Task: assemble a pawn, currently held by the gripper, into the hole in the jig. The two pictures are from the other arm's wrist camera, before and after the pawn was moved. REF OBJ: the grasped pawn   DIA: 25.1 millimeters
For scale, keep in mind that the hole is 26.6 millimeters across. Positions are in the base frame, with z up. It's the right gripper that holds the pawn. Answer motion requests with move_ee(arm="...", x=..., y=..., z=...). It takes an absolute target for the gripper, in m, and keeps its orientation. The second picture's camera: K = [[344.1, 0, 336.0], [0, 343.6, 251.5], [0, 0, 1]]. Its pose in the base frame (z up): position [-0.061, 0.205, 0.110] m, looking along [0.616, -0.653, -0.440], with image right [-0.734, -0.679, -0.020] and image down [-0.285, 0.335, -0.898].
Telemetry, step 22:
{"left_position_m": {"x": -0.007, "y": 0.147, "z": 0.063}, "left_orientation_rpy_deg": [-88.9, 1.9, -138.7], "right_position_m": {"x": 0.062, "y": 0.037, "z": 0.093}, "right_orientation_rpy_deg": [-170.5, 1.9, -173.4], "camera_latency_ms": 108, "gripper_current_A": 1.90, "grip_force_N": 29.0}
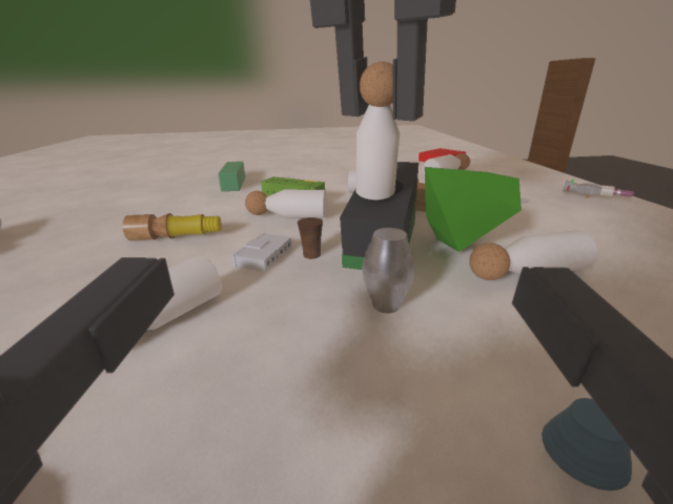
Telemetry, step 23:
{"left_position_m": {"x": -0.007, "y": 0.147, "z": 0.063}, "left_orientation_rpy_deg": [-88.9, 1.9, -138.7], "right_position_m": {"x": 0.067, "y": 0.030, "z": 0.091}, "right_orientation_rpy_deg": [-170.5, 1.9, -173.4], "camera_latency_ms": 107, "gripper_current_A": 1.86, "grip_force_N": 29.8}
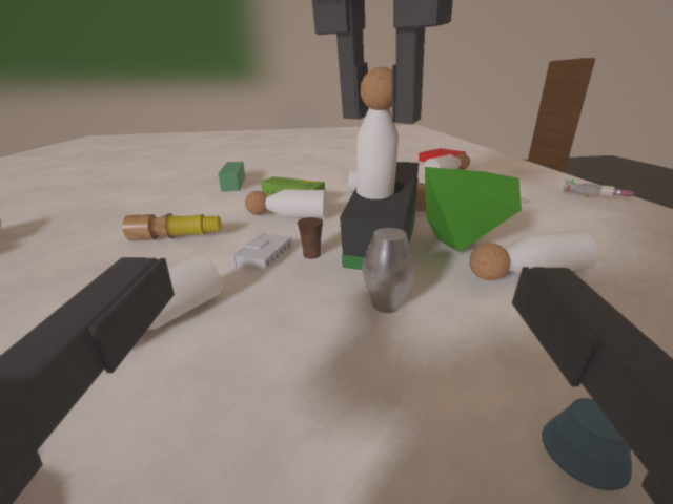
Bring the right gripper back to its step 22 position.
move_ee(arm="right", x=0.062, y=0.037, z=0.093)
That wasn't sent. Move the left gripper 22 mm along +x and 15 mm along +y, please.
move_ee(arm="left", x=0.015, y=0.162, z=0.063)
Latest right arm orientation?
[-170.5, 1.9, -173.4]
